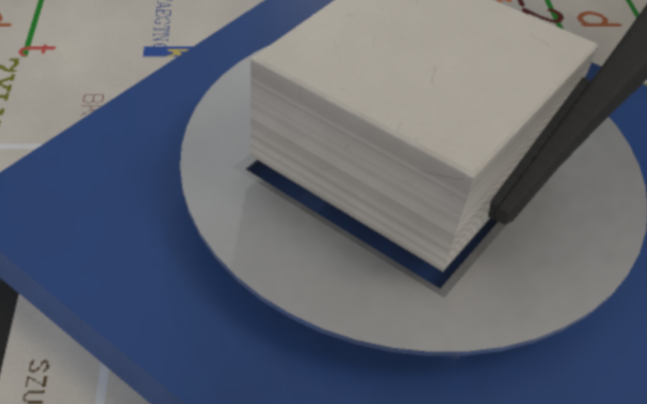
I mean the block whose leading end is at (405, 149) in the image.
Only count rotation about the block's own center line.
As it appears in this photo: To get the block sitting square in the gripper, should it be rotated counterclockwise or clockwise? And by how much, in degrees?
0°
